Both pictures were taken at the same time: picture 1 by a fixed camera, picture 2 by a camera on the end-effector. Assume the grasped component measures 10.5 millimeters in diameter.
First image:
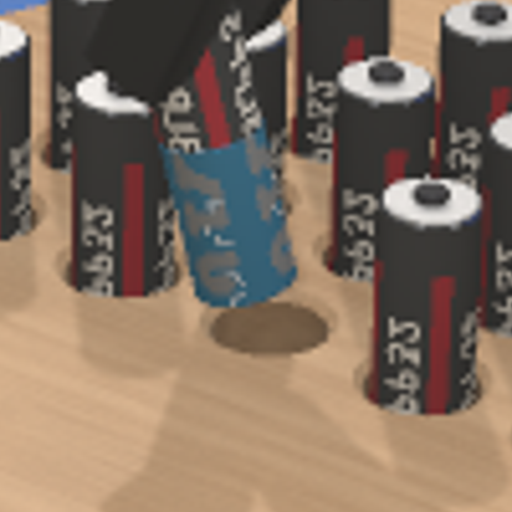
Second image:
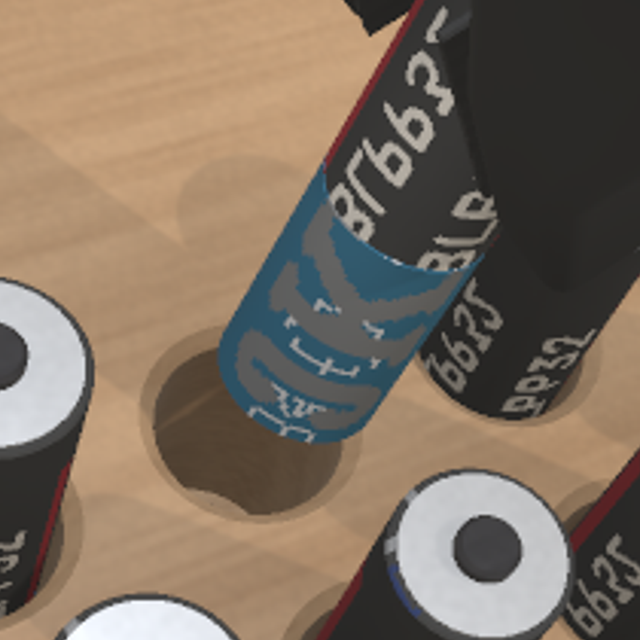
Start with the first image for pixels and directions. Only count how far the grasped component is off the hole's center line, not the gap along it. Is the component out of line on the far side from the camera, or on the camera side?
On the far side from the camera, 1.1 mm.
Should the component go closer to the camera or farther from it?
Closer
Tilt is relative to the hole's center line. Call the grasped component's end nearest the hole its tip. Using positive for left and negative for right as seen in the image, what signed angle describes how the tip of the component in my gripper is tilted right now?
-13°
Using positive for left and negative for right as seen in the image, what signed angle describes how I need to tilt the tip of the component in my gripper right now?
13°
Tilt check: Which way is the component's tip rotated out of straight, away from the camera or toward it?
The tip is rotated 4° toward the camera.
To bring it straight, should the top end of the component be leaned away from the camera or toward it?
Lean it 4 degrees toward the camera.
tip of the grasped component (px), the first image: (246, 286)
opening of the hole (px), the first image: (269, 321)
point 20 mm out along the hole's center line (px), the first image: (274, 147)
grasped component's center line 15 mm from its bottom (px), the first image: (216, 154)
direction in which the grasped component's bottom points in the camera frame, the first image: [0.14, 0.91, 0.39]
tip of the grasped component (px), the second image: (296, 377)
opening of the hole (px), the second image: (252, 421)
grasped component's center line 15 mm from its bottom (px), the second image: (391, 228)
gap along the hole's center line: 3.4 mm
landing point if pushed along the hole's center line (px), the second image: (285, 401)
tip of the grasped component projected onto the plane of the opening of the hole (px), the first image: (246, 315)
